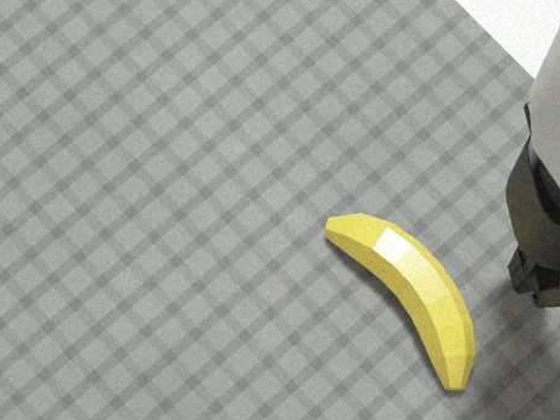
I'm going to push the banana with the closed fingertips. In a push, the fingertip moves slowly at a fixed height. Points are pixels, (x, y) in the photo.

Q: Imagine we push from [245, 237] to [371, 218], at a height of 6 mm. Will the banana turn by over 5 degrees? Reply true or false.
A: true

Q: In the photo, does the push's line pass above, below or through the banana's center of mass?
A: Above it

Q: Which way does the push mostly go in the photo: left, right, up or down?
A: right
